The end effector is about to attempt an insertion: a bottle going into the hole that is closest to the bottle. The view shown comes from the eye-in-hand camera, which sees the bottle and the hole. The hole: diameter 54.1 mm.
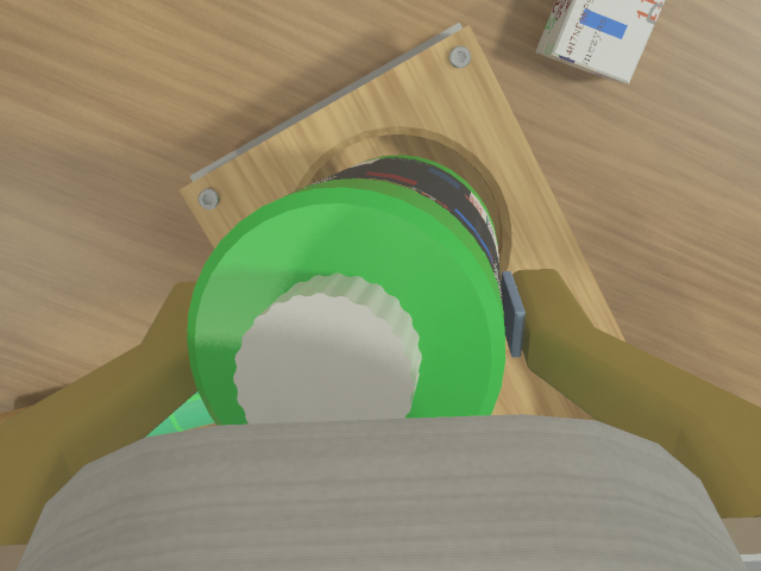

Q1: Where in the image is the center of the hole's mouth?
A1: (397, 243)

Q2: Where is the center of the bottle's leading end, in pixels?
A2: (399, 252)

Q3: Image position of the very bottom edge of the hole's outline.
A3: (396, 344)

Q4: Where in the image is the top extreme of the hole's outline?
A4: (398, 134)

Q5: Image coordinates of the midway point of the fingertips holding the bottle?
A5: (366, 297)

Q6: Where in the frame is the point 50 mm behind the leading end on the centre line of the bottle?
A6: (369, 302)

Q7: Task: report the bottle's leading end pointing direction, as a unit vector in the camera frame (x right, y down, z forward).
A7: [0.14, -0.22, 0.96]

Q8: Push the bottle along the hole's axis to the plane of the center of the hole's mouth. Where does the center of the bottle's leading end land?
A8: (397, 246)

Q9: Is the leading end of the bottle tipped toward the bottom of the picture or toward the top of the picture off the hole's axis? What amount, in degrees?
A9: 0°

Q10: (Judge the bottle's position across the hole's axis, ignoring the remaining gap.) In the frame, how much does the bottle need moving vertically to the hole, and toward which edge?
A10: 0.9 mm, toward the top edge

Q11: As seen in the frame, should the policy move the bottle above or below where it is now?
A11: Above

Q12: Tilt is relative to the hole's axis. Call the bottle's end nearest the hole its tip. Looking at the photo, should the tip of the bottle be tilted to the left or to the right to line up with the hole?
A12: To the left.

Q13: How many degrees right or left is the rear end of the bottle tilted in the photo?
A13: 9° left.

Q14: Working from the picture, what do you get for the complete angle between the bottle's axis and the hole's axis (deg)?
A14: 9°
